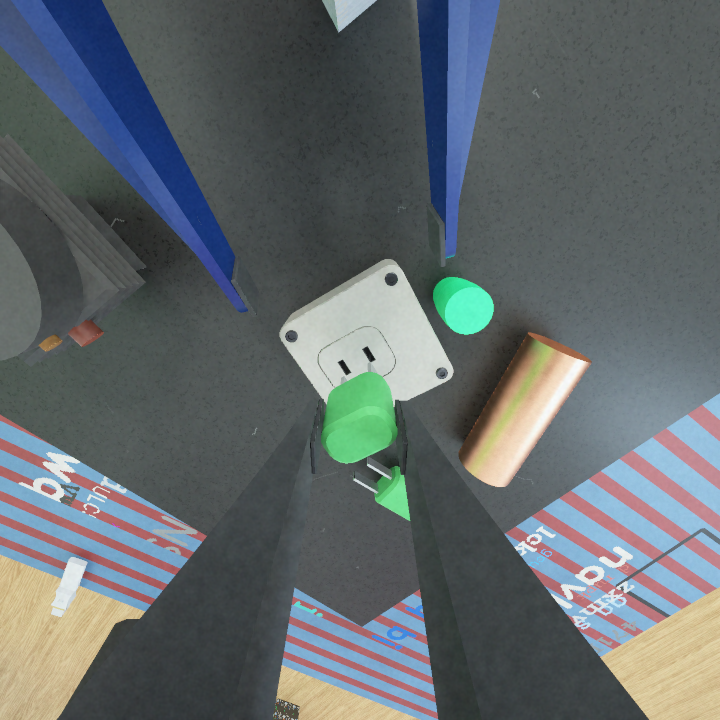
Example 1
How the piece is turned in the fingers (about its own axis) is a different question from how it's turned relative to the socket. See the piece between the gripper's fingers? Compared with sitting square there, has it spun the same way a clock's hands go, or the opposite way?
It has spun the opposite way to a clock's hands, by 31°.

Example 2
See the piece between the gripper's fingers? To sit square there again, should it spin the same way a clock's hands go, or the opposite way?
It should spin the same way as a clock's hands, by 31°.

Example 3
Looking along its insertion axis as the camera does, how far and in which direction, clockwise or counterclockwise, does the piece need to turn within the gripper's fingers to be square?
It needs to turn 31° clockwise in the fingers.

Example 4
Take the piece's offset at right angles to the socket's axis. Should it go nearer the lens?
Yes

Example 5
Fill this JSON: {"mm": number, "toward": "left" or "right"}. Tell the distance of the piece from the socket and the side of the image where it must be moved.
{"mm": 1.5, "toward": "left"}

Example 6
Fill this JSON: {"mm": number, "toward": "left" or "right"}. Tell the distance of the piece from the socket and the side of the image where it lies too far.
{"mm": 1.5, "toward": "right"}
